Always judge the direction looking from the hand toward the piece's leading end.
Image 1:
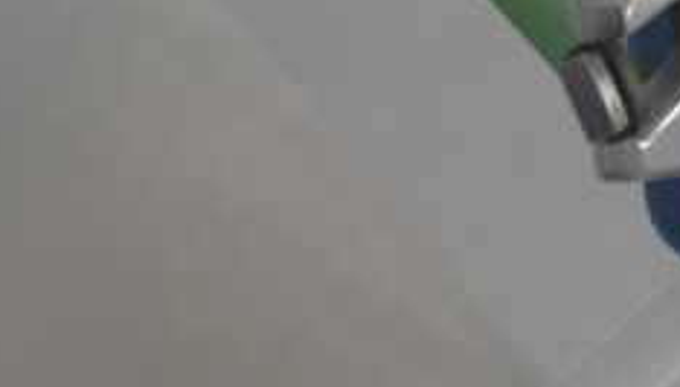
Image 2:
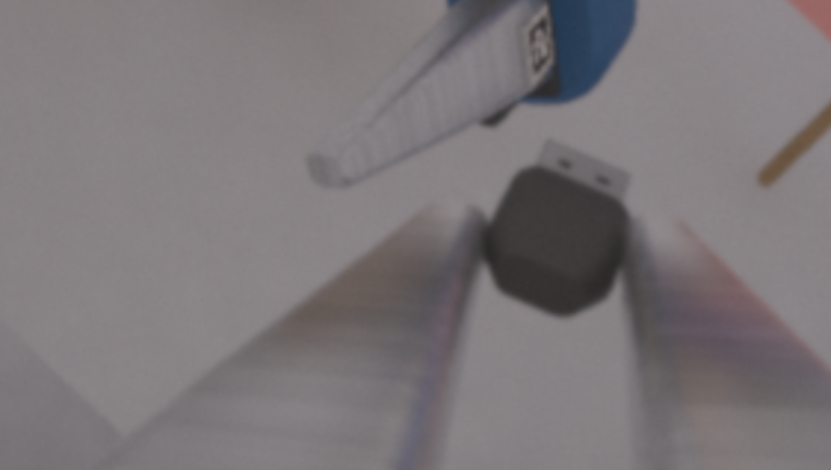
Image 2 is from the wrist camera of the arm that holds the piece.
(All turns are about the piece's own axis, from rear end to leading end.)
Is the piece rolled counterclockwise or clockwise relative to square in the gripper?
Clockwise
